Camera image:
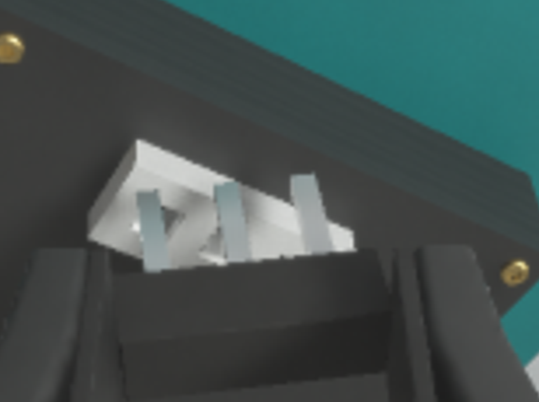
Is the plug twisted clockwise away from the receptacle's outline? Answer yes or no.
No
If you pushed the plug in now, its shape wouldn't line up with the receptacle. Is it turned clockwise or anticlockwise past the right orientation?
It's turned anticlockwise past it.
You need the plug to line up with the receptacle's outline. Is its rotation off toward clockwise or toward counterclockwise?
It's off toward counterclockwise.
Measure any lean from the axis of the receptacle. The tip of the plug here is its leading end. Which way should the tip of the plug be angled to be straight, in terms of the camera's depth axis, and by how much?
Away from the camera, 5°
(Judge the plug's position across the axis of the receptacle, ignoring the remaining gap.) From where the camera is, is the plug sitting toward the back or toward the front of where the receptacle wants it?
front
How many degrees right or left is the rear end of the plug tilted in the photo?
5° right.
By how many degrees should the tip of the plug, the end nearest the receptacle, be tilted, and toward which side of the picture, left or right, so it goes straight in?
5° to the right
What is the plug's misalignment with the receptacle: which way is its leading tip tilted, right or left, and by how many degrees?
Left, 5 degrees
